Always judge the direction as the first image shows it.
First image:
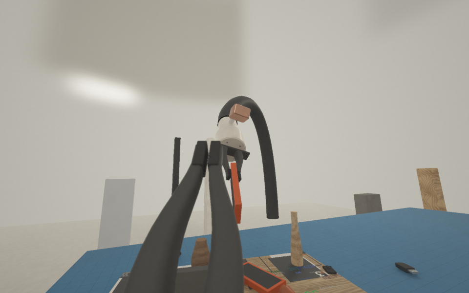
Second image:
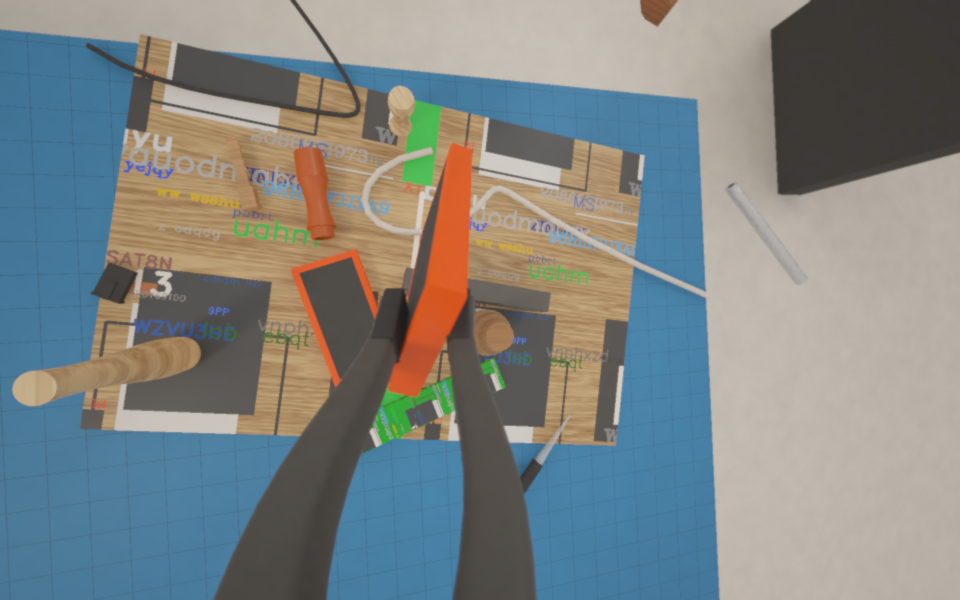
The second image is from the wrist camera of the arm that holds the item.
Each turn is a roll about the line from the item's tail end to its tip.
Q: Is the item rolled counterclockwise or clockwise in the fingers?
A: counterclockwise
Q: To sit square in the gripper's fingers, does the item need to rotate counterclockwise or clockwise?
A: clockwise
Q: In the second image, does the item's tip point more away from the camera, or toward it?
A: away
